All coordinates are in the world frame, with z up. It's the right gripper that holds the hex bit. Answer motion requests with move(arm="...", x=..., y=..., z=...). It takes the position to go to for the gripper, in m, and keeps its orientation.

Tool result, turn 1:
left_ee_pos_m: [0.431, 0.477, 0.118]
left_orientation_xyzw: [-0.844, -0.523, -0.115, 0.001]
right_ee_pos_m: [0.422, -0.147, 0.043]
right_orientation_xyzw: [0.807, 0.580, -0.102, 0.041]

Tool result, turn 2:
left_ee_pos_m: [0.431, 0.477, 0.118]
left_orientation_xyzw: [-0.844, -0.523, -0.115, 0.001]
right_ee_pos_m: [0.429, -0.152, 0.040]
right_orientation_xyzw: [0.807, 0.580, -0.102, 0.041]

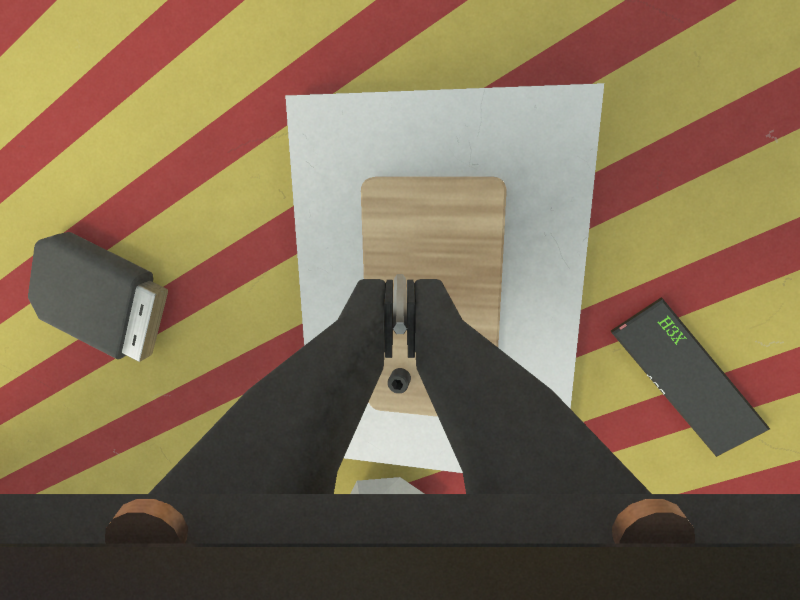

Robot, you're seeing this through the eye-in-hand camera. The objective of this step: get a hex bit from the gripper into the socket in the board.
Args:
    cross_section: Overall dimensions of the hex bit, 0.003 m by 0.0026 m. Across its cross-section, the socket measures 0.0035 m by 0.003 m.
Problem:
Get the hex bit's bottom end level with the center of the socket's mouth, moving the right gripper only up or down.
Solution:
move(arm="right", x=0.429, y=-0.152, z=0.040)
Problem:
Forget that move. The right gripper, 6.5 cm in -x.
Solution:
move(arm="right", x=0.364, y=-0.152, z=0.040)
